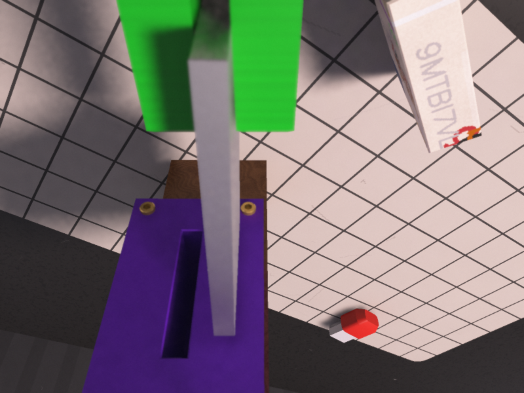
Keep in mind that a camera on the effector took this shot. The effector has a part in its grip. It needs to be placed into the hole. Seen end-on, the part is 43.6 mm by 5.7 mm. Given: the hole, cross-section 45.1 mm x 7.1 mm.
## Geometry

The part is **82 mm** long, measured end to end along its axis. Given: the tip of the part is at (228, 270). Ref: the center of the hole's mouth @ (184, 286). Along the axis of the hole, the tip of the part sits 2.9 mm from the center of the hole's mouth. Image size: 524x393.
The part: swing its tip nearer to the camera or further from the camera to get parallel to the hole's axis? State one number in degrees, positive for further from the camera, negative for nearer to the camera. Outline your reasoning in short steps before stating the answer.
If it were straight, the part would be seen about 35° from end-on
It's seen about 35° from end-on
Its rear end leans 35 - 35 = 0°
Answer: 0

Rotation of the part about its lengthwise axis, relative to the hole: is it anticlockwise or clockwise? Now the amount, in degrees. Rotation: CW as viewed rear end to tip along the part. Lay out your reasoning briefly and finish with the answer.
Across its tip, its midline runs from (219, 270) to (237, 270)
Matched to the hole, that would run from (219, 270) to (237, 270)
So it's rolled about 0°
Answer: 0 degrees
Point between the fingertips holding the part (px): (223, 110)
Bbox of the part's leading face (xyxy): [213, 218, 239, 336]
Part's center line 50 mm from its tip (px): (223, 143)
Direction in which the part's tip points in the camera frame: [-0.03, 0.71, 0.70]
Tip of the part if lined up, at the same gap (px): (183, 281)
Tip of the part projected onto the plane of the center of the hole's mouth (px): (228, 276)
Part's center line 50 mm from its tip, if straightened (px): (217, 146)
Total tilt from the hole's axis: 2 degrees
